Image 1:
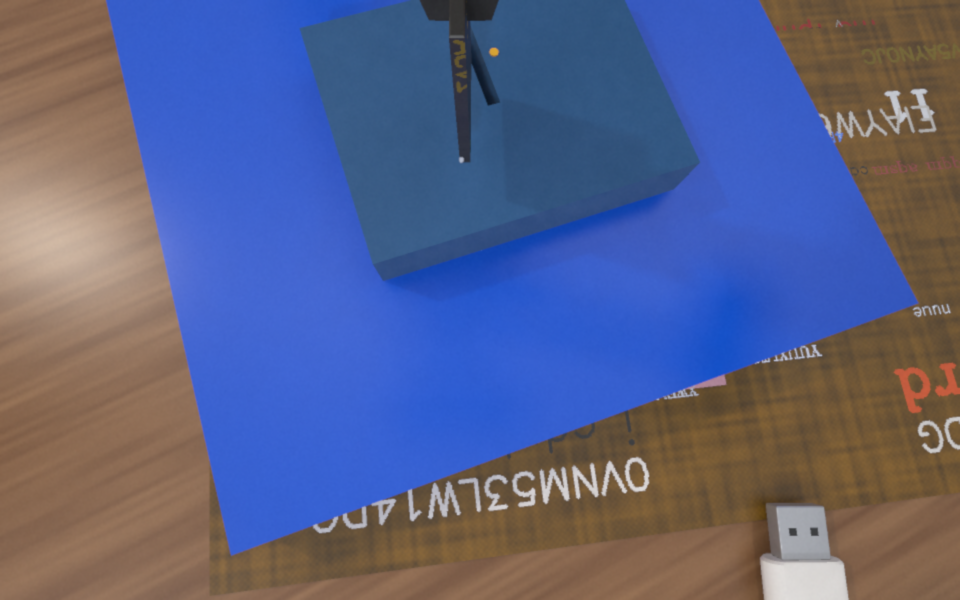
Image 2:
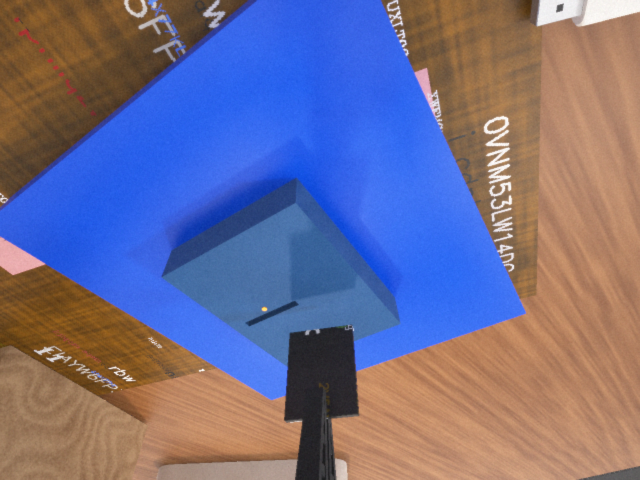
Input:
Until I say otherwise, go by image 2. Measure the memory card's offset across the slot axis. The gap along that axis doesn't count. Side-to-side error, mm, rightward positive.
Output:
19.4 mm
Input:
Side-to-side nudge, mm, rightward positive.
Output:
-19.4 mm
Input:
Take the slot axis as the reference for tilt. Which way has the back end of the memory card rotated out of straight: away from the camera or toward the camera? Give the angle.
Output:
Away from the camera, 3°
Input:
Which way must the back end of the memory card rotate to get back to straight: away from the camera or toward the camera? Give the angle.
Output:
Toward the camera, 3°
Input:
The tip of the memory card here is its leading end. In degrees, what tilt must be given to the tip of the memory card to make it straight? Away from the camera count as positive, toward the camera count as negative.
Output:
+3°
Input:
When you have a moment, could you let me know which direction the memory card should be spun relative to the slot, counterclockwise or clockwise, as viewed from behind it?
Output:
Counterclockwise
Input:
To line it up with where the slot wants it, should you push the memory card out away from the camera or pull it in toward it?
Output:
Push out
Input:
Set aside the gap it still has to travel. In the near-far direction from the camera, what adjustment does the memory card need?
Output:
Move it farther from the camera.
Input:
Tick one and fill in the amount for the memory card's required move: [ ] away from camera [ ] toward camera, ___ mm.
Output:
Away from camera, 3.6 mm
